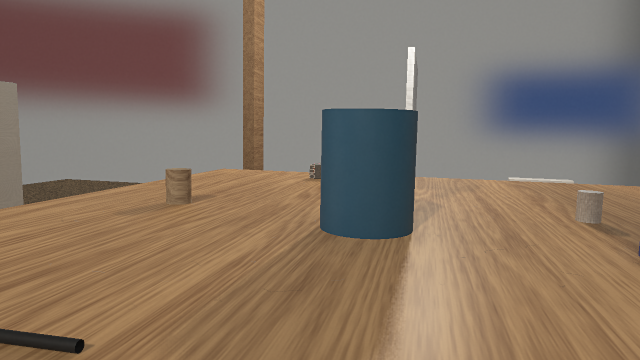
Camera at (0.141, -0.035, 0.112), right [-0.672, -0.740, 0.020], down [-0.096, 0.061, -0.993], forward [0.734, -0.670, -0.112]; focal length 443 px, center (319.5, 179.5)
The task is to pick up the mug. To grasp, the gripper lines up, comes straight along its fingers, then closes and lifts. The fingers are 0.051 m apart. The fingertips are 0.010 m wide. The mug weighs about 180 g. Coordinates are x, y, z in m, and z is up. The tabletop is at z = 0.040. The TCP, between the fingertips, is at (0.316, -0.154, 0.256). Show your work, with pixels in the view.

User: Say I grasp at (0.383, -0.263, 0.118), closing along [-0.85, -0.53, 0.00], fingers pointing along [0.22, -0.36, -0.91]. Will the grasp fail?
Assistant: Open fingertips: (295, 120) and (362, 121)
Their height above the table: 0.078 m
Way in: clear.
The fingers overlap it by 0.011 m from their tips.
Width at the pads: 0.004 m
Once gripped, the pads press on it head-on.
Weight: about 180 g
Center of mass: (369, 176)
The pads can hold that.
Answer: No.
